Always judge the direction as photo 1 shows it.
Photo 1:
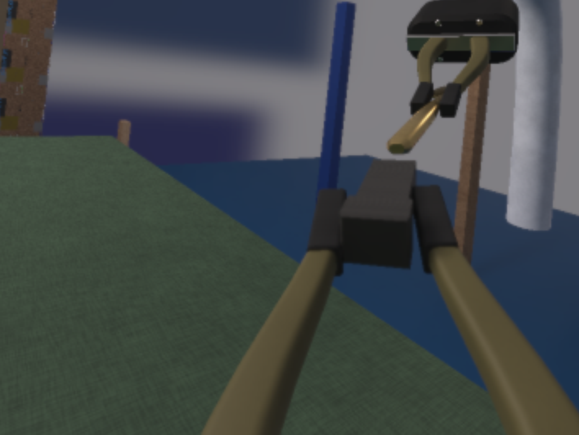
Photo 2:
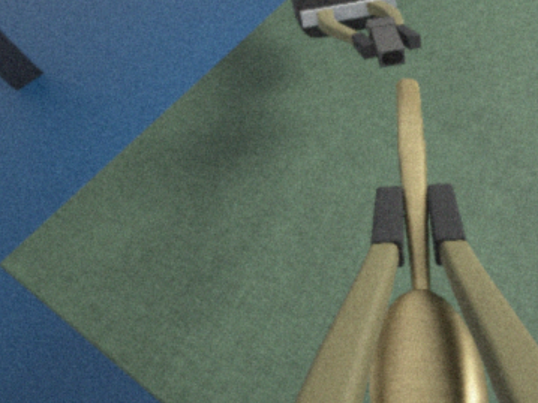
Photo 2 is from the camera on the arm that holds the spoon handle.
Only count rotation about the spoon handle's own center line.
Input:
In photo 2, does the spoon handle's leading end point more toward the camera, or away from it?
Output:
Away
